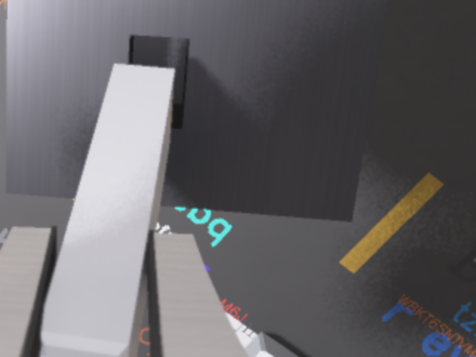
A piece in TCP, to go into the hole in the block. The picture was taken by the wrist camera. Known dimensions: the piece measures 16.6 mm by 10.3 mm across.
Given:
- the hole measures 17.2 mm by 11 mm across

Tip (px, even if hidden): (143, 101)
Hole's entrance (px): (156, 82)
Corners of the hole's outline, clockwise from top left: (129, 34), (190, 38), (182, 129), (124, 124)
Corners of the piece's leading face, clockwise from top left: (120, 65), (168, 70), (164, 135), (120, 130)
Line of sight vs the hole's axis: 14°
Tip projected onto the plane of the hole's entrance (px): (144, 94)
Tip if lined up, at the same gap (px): (155, 88)

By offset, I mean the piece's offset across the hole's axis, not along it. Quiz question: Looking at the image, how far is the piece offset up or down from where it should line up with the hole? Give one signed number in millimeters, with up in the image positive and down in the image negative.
-2.4 mm

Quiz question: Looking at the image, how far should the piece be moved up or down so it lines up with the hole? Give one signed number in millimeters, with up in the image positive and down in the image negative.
+2.4 mm

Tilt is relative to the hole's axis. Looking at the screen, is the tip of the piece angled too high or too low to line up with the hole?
Too high

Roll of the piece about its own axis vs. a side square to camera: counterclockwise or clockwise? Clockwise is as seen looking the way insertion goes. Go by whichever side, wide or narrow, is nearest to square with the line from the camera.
Counterclockwise

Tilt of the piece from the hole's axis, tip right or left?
Right
